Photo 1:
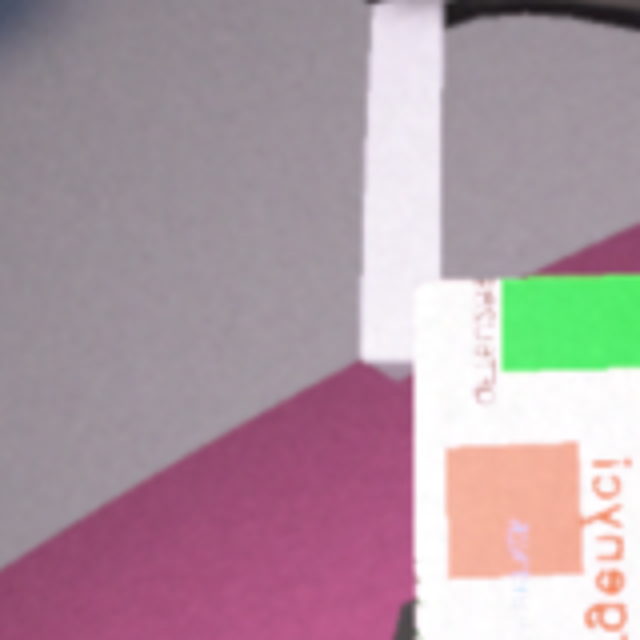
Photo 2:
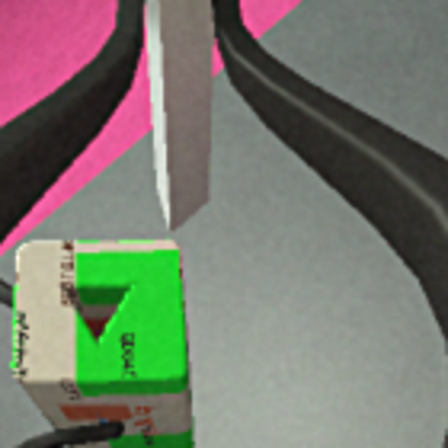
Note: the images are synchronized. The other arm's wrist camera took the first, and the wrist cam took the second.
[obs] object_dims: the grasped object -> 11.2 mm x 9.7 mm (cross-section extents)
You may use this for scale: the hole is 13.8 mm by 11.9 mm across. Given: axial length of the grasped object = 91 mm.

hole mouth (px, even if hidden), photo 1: x=540, y=327
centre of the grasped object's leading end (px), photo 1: x=399, y=368
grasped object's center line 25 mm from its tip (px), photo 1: x=400, y=213
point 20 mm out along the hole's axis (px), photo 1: x=537, y=188
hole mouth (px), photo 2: x=96, y=304
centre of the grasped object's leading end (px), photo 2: x=179, y=208
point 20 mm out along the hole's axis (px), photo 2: x=84, y=264
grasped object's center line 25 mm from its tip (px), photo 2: x=176, y=145
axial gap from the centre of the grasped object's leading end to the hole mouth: 1 mm
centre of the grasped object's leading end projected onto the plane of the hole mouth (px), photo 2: x=179, y=210
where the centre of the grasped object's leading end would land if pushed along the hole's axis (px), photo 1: x=399, y=374

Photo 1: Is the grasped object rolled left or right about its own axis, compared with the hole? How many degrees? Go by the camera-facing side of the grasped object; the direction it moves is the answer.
18° left

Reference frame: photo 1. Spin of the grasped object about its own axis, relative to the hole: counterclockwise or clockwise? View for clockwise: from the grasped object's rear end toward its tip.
clockwise

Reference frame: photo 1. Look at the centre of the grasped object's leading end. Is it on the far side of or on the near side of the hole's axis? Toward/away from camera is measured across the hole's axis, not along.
far side

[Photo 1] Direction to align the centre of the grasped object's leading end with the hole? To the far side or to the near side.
near side

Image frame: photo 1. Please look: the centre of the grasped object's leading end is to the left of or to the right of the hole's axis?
left

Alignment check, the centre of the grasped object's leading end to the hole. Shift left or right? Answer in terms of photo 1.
right
